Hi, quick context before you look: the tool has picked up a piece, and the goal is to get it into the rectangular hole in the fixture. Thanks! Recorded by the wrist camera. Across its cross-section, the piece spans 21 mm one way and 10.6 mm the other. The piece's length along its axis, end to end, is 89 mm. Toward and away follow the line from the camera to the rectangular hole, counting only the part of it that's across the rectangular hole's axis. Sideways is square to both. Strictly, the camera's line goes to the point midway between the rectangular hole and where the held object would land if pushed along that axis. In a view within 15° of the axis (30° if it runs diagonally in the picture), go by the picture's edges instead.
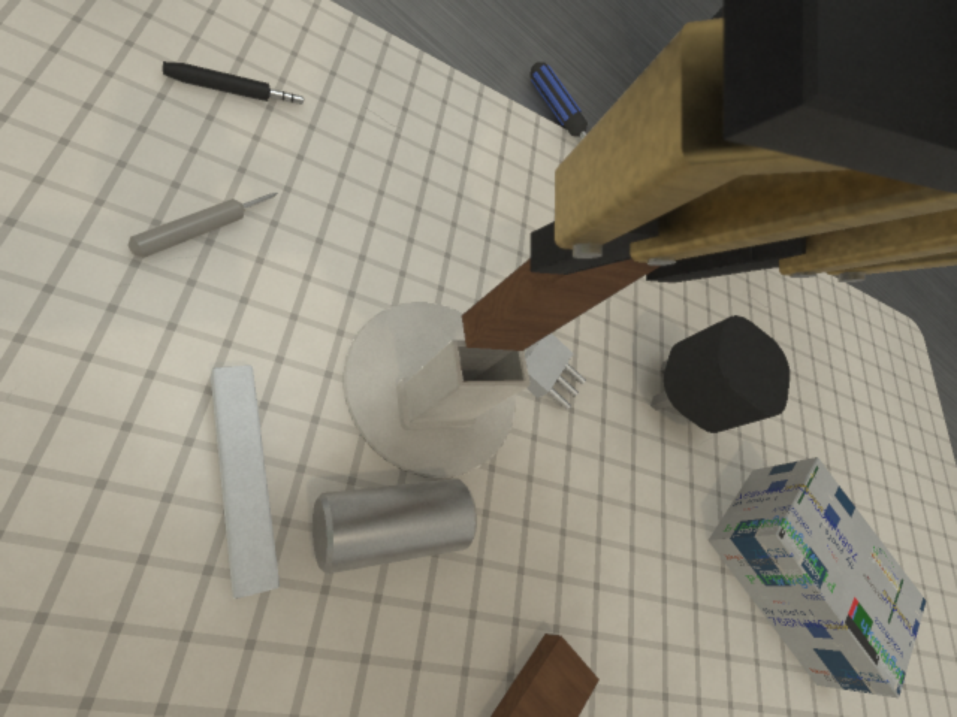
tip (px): [492, 333]
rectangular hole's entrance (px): [492, 363]
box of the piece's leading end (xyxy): [461, 315, 522, 351]
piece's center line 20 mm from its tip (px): [529, 307]
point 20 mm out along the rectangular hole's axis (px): [524, 339]
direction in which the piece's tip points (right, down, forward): [-0.51, 0.34, 0.79]
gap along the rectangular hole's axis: 4 mm
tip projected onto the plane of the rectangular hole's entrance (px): [486, 338]

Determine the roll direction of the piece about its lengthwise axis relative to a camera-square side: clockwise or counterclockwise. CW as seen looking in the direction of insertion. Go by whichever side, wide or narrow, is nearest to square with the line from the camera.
clockwise

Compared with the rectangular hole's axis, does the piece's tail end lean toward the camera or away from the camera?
away

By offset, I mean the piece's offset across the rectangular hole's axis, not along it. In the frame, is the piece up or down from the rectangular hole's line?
It's up from the line in the frame.

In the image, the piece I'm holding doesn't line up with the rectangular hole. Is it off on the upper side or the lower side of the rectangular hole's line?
upper
